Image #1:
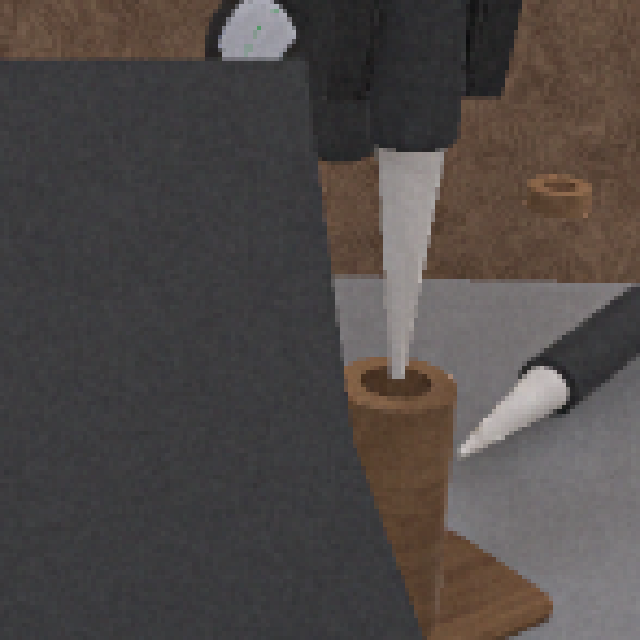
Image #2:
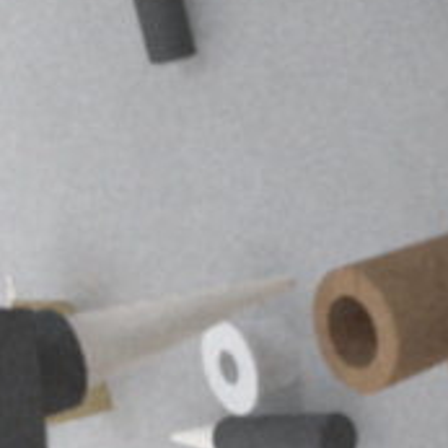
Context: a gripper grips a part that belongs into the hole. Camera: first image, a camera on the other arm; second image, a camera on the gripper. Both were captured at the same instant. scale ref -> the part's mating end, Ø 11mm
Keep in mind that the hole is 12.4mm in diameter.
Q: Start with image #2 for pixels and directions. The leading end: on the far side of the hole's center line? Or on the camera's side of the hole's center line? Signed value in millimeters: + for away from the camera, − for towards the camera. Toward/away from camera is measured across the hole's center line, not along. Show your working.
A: Image #2: leading end at [292, 280], hole at [351, 332]
Image #1: leading end at [397, 376], hole at [396, 382]
Let g be the gap along the axis, d the offset away from image #2's camera, and s the offset downward in image #2
s ≈ -10.9 mm
In image #2 it looks 6.3 mm out along the axis: 0.78 g + 0.63 d + 0.03 s = 6.3
In image #1 it looks 0.1 mm across the axis (right is positive): 0.98 d + 0.21 s = 0.1
Solving: g = 6.5 mm, d = 2.4 mm
So: 2.4
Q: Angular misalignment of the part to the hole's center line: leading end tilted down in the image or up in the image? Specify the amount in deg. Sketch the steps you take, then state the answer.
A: Leading end at [292, 280]
30 mm back along its center line: [135, 333]
If it were straight, that would be at [132, 329]
The difference has a component of 4.6 px down in the image
At about 6.92 px/mm, that's 4.6 / 6.92 = 0.7 mm
Its back end leans asin(0.7 / 30) = 1° that way, so its leading end points up in the image
So: up, 1°
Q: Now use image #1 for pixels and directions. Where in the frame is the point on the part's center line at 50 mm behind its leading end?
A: [414, 86]
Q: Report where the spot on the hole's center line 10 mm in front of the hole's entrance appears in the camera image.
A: [399, 330]
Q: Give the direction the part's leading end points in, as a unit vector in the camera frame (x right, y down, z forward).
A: [0.01, 0.94, 0.34]
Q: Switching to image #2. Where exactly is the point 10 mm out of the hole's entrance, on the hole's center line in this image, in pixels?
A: [305, 349]
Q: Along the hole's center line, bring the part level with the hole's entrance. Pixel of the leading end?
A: [322, 271]
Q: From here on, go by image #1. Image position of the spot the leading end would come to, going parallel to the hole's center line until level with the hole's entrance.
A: [394, 411]
